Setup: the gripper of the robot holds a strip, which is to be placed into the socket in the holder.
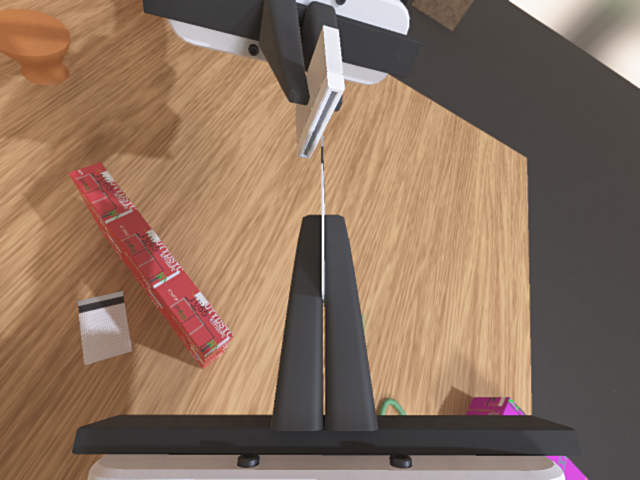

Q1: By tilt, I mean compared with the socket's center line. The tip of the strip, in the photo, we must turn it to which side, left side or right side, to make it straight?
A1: left

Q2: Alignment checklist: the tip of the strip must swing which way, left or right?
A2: left

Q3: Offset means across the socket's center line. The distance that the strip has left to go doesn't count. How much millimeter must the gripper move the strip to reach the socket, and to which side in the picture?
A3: 1 mm to the left

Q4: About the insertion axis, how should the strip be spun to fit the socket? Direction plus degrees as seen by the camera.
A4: CW 20°

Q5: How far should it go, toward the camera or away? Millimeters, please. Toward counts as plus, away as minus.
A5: +13 mm

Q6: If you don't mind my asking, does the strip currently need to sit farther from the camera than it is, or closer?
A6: closer

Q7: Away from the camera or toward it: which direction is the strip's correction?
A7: Toward the camera.
